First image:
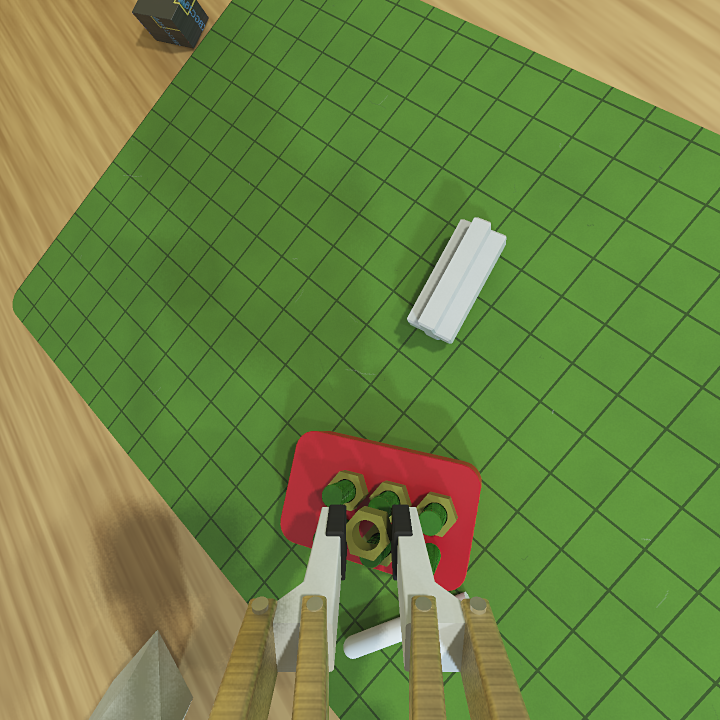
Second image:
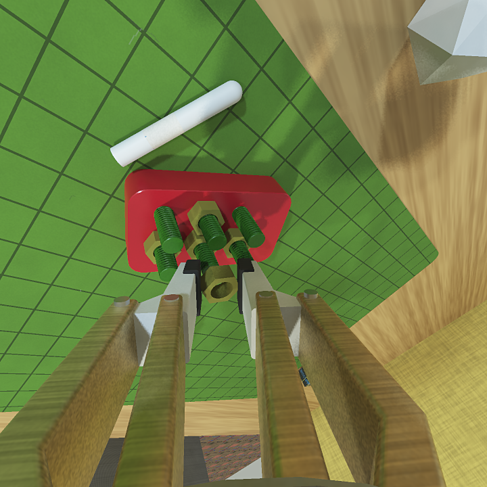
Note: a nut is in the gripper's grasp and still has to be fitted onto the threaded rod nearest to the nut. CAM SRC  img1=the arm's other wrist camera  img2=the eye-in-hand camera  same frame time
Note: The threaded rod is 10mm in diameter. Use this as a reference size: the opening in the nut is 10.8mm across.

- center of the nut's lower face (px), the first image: (372, 529)
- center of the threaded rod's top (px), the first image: (378, 509)
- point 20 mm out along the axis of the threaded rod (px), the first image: (364, 518)
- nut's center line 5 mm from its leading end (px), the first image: (368, 532)
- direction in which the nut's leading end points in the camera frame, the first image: [0.28, 0.13, 0.95]
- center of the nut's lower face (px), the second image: (216, 277)
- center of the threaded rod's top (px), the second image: (211, 271)
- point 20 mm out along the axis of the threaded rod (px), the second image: (223, 300)
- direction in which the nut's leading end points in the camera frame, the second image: [-0.37, -0.62, 0.69]
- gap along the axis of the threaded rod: 10 mm
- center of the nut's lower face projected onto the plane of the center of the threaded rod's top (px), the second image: (210, 263)
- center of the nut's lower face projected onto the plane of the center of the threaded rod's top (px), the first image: (379, 524)

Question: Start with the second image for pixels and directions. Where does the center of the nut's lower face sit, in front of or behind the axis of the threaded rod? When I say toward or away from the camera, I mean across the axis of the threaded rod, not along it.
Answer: in front
